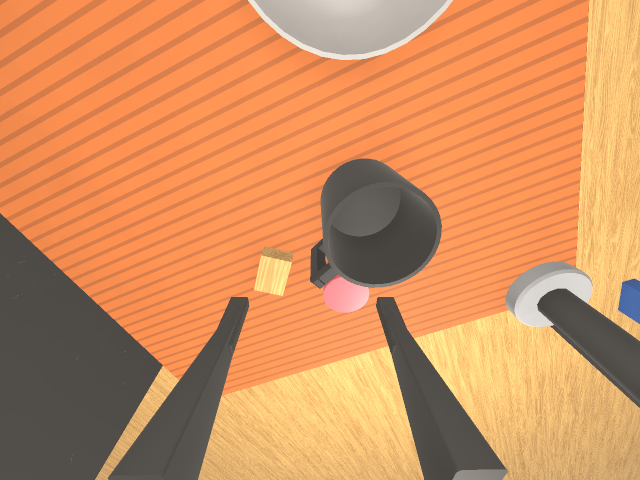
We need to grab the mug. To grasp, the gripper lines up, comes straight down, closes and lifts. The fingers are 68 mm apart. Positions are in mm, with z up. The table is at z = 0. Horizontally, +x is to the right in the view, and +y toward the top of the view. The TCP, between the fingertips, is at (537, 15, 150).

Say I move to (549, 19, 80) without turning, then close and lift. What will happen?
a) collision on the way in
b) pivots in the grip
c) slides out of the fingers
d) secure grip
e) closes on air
d

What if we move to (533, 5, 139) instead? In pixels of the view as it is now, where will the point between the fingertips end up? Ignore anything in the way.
(305, 303)

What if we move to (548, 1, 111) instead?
(328, 279)

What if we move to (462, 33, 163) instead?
(145, 293)

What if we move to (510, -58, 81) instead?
(283, 314)

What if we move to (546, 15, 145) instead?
(328, 295)

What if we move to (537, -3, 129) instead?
(313, 302)

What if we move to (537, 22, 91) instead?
(313, 240)

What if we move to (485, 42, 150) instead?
(203, 259)
